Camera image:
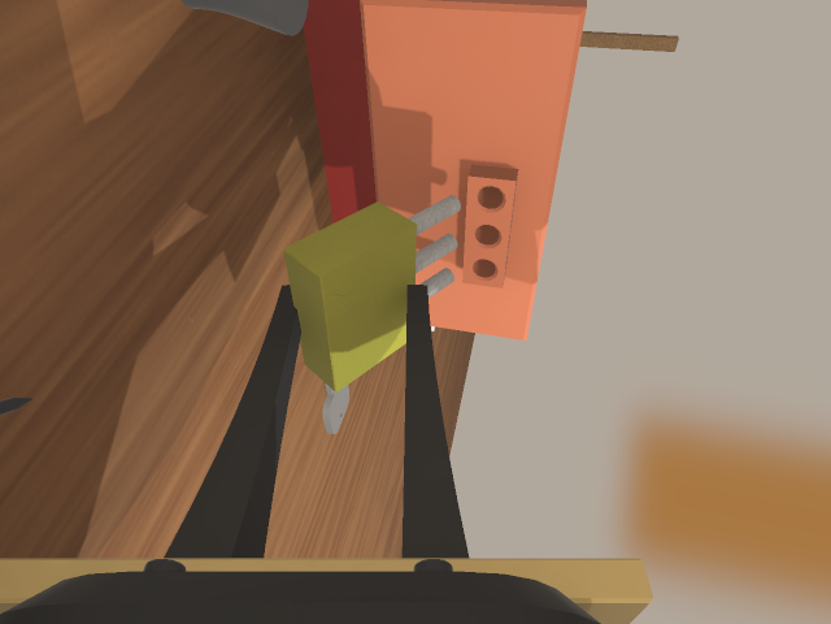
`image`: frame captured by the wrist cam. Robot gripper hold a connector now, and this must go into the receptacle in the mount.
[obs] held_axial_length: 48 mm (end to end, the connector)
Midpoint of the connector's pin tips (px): (451, 241)
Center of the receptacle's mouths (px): (486, 236)
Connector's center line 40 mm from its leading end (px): (338, 310)
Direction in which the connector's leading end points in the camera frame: [0.71, -0.47, 0.53]
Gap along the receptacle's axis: 3 mm
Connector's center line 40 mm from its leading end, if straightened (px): (418, 347)
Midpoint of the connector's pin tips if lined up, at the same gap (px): (484, 243)
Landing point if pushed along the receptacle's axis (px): (453, 234)
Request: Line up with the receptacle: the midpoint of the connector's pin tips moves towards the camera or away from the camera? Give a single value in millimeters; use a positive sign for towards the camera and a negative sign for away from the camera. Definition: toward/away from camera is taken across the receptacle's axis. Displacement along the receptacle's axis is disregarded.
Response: 2
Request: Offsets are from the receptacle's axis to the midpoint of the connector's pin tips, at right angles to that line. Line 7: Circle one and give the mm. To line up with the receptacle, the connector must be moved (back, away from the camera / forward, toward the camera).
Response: Forward, toward the camera, 2 mm
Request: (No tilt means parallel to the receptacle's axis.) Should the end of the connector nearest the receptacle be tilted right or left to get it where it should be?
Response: left
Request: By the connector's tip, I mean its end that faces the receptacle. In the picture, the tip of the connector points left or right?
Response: right
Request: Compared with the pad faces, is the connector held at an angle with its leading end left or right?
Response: Right
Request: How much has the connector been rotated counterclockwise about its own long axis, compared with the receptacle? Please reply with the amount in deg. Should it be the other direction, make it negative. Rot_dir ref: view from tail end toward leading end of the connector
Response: -1
